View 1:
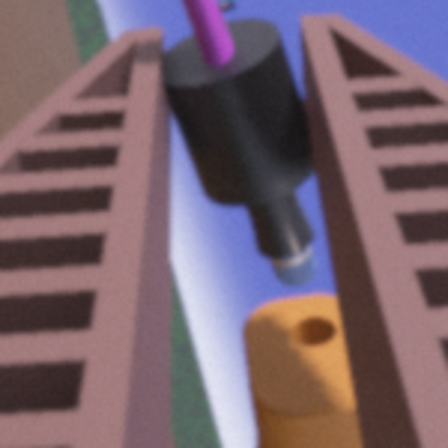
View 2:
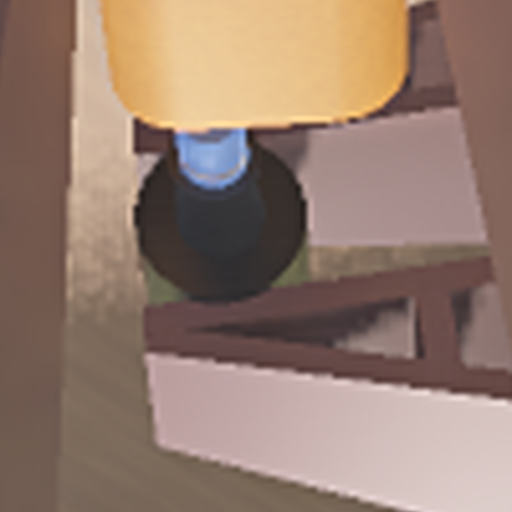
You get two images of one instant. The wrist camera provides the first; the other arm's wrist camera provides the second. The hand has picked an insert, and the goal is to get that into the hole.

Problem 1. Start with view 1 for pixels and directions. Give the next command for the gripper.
Swing the insert's rear end 10° right, pivoting on its tip. Move the insert 1.1 mm right and 0.8 mm toward the camera. Then push it straight in.
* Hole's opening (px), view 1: (314, 331)
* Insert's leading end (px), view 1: (298, 276)
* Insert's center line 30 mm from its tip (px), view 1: (223, 67)
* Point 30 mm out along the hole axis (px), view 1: (287, 121)
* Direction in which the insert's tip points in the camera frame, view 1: [0.32, 0.85, 0.41]
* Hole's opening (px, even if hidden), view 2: (214, 62)
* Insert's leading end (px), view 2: (209, 120)
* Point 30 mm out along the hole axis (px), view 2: (236, 298)
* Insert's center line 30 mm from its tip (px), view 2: (228, 286)
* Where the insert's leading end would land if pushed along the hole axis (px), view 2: (202, 52)
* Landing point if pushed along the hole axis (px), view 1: (305, 328)
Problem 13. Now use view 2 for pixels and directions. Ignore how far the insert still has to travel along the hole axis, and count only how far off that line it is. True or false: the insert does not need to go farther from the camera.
True
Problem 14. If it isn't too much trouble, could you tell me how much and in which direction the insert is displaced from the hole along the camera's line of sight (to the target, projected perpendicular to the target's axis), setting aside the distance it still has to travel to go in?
1.1 mm away from the camera
